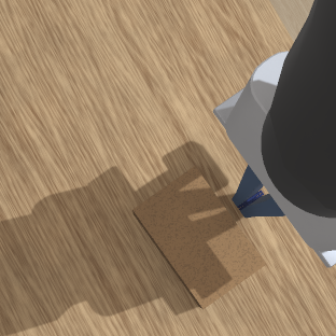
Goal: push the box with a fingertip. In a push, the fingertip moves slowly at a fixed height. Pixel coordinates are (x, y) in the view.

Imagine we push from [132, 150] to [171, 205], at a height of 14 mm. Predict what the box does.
It slides along with almost no turn.
